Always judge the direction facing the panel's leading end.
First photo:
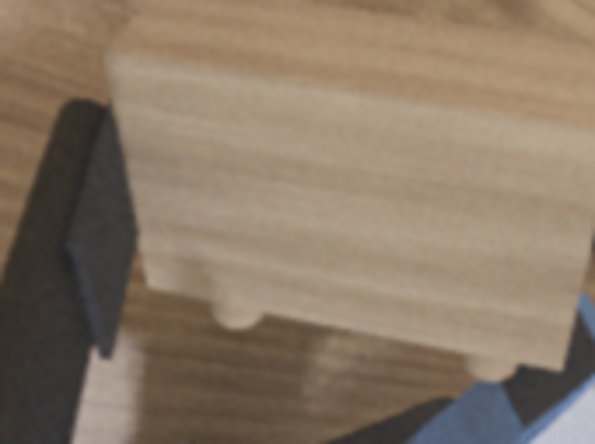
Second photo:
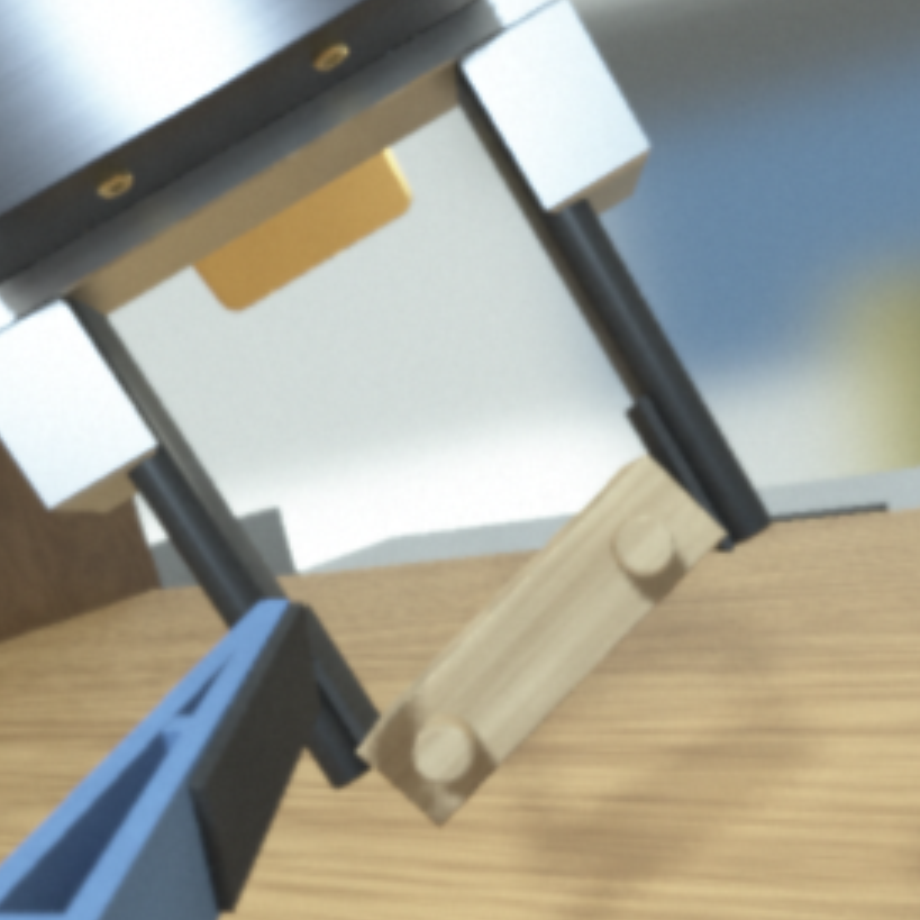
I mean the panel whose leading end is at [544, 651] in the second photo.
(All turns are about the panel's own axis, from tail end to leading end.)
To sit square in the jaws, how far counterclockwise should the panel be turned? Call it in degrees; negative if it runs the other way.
-14
